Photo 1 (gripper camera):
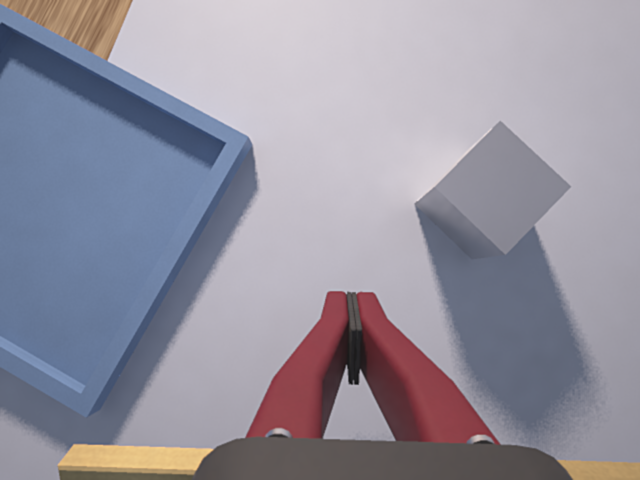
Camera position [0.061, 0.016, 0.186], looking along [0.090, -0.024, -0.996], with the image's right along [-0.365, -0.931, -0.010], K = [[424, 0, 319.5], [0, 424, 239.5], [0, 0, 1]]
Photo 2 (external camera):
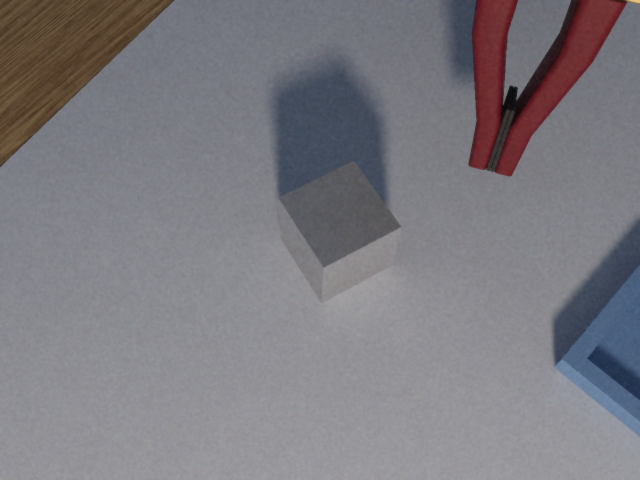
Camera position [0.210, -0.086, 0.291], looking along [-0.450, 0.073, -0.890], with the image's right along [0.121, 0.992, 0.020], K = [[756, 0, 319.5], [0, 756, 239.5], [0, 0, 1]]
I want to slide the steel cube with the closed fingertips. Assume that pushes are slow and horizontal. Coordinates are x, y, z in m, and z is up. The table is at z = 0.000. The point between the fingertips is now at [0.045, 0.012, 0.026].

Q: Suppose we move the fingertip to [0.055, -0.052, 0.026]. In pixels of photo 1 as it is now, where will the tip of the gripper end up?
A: [497, 230]

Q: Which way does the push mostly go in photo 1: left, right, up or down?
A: right

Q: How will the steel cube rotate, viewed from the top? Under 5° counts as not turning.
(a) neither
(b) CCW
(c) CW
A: b

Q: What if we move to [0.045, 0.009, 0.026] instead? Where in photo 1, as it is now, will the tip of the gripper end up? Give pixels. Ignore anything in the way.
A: [358, 312]

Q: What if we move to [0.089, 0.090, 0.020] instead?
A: [122, 283]
